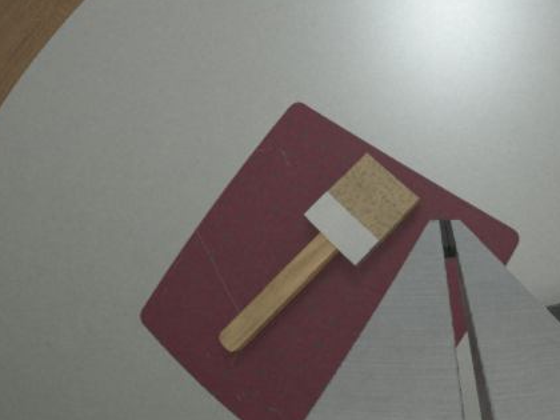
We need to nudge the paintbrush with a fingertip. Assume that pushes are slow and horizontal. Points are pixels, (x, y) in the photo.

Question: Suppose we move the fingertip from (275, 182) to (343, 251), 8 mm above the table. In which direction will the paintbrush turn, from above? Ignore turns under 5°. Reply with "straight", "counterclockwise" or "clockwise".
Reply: clockwise
